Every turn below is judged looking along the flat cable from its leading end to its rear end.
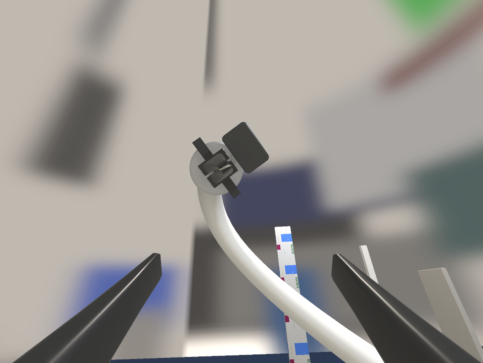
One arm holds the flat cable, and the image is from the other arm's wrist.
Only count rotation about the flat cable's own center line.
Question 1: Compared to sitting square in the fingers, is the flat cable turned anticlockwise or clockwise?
Clockwise
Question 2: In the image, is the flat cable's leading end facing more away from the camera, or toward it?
Toward
